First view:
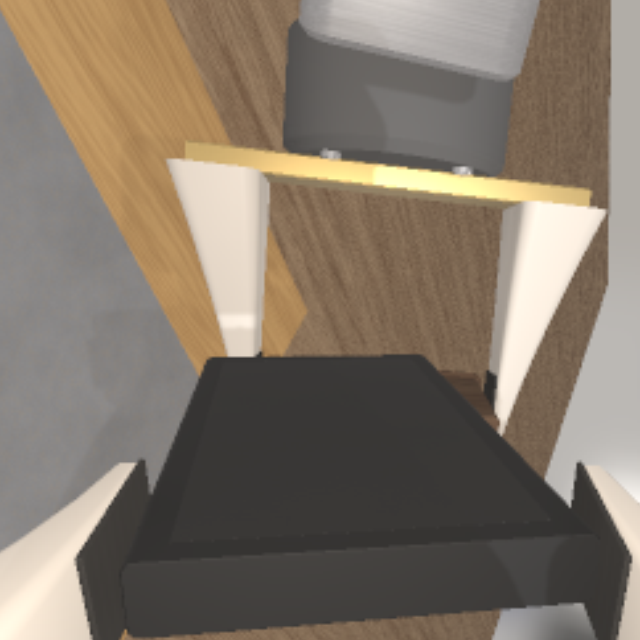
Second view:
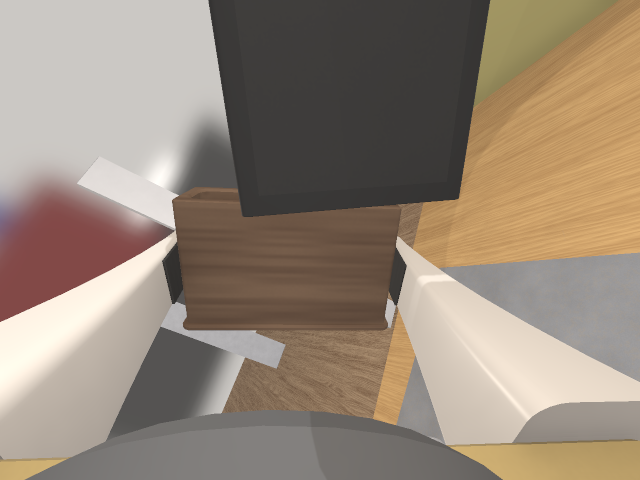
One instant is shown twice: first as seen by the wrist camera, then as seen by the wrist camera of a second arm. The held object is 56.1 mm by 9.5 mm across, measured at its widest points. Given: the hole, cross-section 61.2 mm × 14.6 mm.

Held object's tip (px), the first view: (318, 374)
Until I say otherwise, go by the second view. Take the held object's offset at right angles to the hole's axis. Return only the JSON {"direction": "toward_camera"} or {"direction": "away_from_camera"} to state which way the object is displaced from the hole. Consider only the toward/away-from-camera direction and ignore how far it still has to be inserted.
{"direction": "toward_camera"}
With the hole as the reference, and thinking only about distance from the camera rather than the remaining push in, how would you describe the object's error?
Closer to the camera than the target
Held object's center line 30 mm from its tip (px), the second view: (352, 72)
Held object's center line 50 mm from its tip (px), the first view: (333, 426)
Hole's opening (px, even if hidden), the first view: (375, 445)
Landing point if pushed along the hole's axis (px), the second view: (350, 214)
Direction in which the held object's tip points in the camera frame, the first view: [-0.20, -0.33, 0.92]
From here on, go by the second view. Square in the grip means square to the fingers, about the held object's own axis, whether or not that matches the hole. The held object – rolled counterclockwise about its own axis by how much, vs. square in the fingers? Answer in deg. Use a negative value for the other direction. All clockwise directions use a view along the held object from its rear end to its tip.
0
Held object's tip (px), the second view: (351, 203)
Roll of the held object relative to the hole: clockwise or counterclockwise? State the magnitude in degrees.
Counterclockwise, 5°
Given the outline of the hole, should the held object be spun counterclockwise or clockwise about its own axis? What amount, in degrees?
Clockwise, 5°
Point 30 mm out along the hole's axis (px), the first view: (378, 487)
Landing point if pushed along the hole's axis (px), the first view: (319, 371)
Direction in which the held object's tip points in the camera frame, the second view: [0.04, 0.92, 0.40]
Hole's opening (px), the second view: (291, 196)
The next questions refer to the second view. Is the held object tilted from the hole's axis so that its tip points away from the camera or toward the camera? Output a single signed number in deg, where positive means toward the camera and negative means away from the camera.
-3
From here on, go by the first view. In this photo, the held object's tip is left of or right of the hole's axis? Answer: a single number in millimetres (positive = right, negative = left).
-15.4
